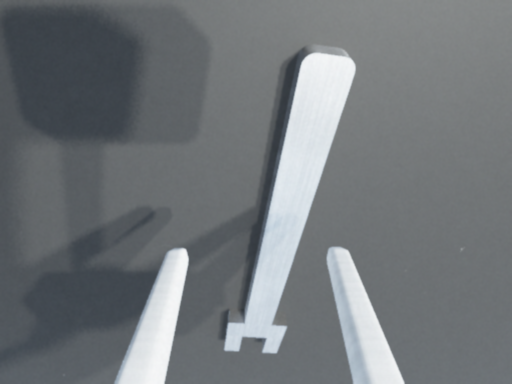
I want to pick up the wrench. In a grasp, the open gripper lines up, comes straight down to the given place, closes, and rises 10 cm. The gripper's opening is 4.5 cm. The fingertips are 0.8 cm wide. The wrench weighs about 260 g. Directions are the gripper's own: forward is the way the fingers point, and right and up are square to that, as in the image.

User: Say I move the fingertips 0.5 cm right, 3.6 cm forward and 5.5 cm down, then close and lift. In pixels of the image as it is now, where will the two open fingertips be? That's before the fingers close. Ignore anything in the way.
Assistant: [222, 268] and [309, 267]

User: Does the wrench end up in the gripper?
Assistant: Yes.
